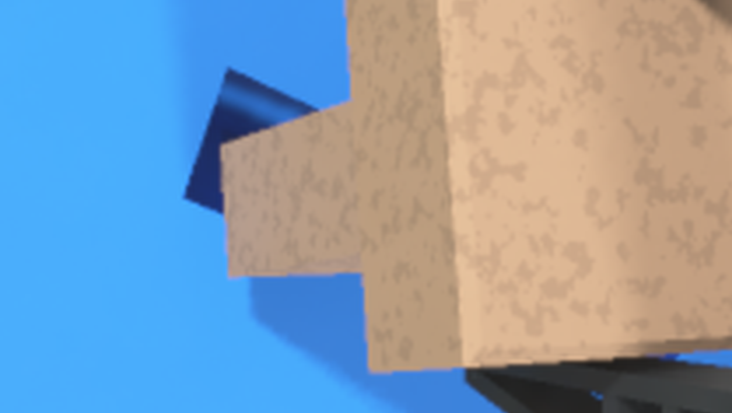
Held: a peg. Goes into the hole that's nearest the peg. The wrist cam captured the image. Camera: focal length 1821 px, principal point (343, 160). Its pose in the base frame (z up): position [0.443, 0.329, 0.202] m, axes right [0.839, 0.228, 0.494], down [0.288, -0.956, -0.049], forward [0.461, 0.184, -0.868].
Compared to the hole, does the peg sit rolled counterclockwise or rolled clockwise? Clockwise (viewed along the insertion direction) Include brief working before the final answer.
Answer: Across its leading end, its midline runs from (327, 145) to (336, 273)
Matched to the hole, that would run from (349, 150) to (314, 269)
So it's rolled about 22° counterclockwise
Final answer: counterclockwise

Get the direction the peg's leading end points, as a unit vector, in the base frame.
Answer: [0.06, -0.07, -1.00]

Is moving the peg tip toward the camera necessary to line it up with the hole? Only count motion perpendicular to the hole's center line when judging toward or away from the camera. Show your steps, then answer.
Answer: Leading end at (331, 209), hole at (306, 177)
Gap along the axis ≈ 7.1 mm
Pushed straight in, it lands at (297, 211)
Its miss has a component of 11.8 px toward the camera
Scale that way ≈ 8.75 px/mm
Offset = 11.8 / 8.75 = 1.3 mm
Final answer: no

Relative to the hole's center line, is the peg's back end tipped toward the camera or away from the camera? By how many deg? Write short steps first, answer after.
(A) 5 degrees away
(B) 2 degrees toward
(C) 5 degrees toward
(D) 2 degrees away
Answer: If it were straight, the peg would be seen about 29° from end-on
It's seen about 27° from end-on
Its back end leans 29 - 27 = 2° toward the camera, so its leading end points away from the camera
Final answer: B

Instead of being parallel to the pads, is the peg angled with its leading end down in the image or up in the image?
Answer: down

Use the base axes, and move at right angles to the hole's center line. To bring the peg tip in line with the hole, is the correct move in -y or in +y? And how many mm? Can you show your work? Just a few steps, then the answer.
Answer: Move down in the image ≈ -3.4 mm, along [0.34, -0.94, 0.00]
Move away from the camera ≈ 1.4 mm, along [0.94, 0.34, 0.00]
y: -3.4 × -0.94 + 1.4 × 0.34 = 3.7 mm
Final answer: 3.7 mm +y

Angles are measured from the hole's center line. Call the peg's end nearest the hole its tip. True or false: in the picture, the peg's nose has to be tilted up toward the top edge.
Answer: True

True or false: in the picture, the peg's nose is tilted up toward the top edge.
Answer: False

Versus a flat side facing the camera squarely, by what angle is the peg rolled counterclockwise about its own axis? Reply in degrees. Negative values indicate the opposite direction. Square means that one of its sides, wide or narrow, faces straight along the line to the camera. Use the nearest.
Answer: -11

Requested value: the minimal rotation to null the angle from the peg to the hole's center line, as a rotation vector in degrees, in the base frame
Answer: [4, 4, 0]

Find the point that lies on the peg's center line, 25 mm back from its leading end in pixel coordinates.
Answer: (464, 177)

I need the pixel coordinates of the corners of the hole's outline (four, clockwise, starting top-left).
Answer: (227, 66), (422, 157), (382, 283), (182, 198)

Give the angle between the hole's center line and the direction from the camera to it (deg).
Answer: 29
